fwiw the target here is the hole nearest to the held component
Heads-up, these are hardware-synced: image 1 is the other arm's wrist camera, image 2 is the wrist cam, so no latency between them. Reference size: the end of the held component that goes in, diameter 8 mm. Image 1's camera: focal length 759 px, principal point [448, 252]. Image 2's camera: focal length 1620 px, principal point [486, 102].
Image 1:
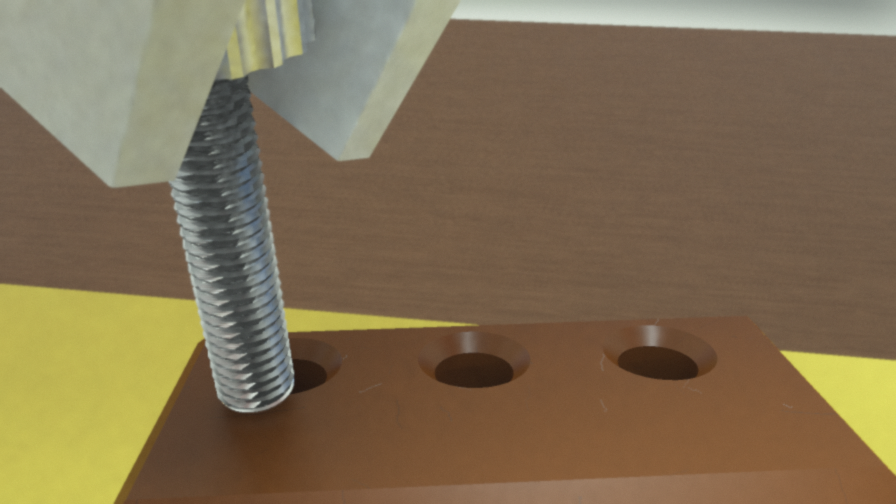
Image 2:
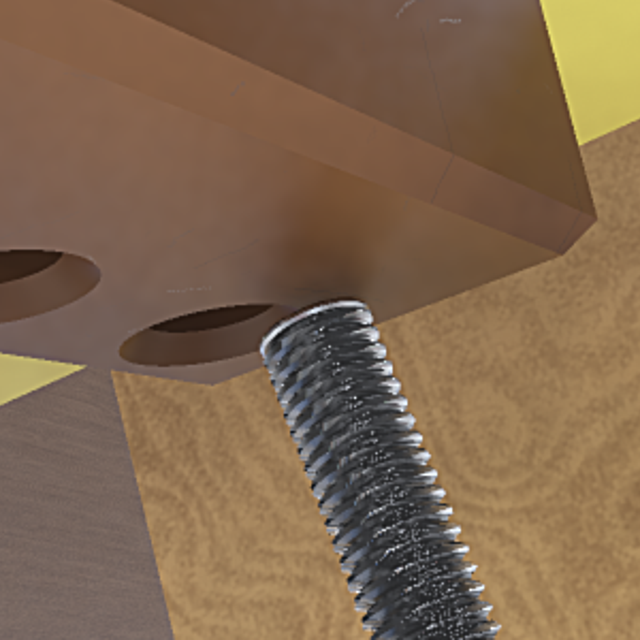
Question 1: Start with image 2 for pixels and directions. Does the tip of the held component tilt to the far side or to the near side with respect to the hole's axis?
Far side

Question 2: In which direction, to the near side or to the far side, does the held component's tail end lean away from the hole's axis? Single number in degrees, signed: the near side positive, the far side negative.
+6

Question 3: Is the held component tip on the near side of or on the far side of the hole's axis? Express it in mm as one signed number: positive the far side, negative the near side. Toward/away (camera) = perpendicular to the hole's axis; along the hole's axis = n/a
-2.0

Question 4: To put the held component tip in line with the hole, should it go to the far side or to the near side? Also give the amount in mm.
2.0 mm to the far side

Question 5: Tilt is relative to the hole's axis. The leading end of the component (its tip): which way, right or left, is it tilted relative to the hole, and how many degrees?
Left, 10°

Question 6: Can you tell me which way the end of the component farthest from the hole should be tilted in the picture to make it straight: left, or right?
Left
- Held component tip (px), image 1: [256, 388]
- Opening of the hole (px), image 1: [285, 365]
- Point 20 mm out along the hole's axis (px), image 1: [267, 195]
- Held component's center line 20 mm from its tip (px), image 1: [225, 223]
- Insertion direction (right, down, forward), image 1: [0.01, 0.93, 0.37]
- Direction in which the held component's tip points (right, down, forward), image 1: [0.00, 0.83, 0.55]
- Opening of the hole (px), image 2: [214, 336]
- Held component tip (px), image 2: [313, 325]
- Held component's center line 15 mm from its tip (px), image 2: [394, 534]
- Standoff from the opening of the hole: 1.2 mm
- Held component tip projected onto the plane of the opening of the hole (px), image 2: [310, 309]
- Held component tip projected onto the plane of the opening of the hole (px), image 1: [258, 397]

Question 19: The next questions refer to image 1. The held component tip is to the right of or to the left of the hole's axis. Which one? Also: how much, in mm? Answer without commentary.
3.2 mm left

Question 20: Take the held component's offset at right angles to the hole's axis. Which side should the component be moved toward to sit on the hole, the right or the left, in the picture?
right
